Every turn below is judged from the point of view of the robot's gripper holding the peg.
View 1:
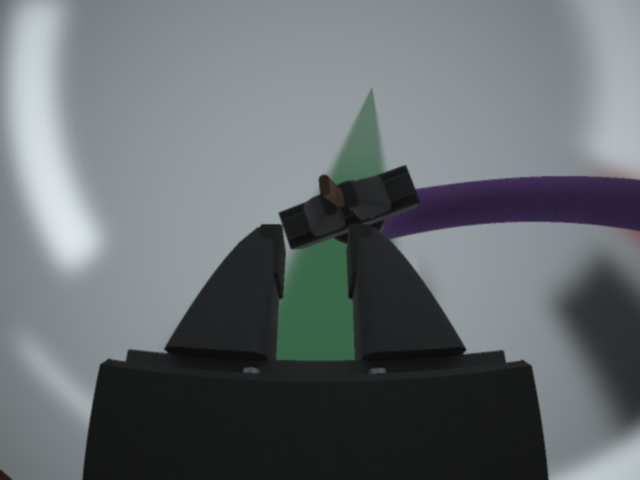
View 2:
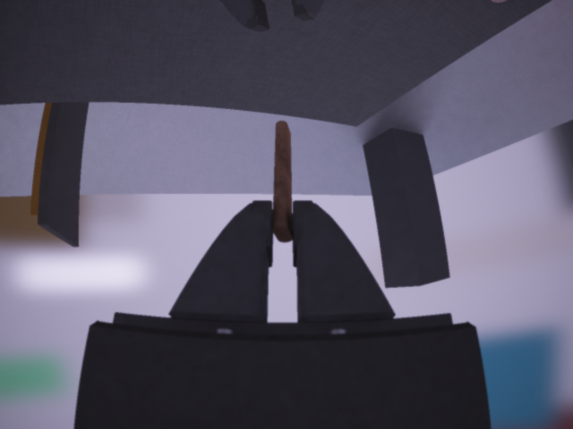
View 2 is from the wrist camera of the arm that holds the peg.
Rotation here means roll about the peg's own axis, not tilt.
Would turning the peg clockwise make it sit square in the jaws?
yes

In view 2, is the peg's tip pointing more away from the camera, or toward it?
away

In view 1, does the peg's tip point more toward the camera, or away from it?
toward
